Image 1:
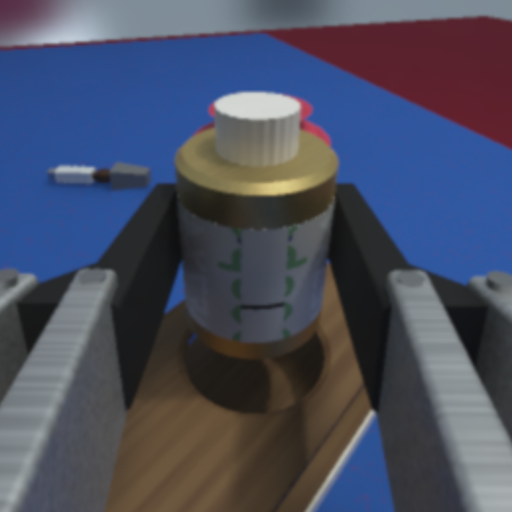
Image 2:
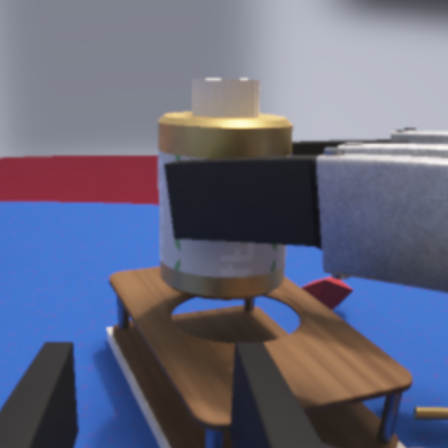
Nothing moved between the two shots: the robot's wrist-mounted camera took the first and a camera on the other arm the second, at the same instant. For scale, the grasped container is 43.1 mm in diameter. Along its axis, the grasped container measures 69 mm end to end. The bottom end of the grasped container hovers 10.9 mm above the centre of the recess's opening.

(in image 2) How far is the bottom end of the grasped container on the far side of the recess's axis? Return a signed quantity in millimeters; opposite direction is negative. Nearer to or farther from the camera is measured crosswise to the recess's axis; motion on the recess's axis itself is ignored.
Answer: +2.5
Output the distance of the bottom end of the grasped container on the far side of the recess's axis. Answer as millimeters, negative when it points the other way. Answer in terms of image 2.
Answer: +2.5
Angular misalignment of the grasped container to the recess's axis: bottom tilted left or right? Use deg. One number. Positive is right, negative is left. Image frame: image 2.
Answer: -1
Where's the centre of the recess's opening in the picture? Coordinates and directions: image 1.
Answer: (254, 348)
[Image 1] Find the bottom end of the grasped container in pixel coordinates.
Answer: (253, 310)
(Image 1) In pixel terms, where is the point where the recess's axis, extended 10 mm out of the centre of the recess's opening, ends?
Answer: (254, 325)
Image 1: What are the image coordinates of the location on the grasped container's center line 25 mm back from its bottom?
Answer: (254, 247)
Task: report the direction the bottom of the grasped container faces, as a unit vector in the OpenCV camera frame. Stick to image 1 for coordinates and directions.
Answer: [-0.02, 0.87, 0.49]
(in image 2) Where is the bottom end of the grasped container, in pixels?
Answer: (221, 279)
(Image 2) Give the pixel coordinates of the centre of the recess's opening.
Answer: (236, 311)
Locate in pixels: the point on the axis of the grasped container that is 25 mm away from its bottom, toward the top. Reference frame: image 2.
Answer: (223, 209)
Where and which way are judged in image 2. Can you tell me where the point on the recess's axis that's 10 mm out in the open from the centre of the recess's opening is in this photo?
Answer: (237, 285)
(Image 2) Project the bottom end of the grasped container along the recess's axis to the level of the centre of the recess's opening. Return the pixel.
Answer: (221, 308)
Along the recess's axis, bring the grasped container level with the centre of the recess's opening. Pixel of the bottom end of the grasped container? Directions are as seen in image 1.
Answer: (253, 334)
